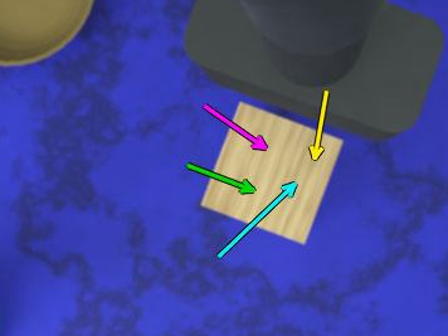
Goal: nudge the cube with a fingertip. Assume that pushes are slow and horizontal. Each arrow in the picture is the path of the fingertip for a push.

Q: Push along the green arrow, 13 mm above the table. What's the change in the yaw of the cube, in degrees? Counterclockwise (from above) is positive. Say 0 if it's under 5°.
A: 11
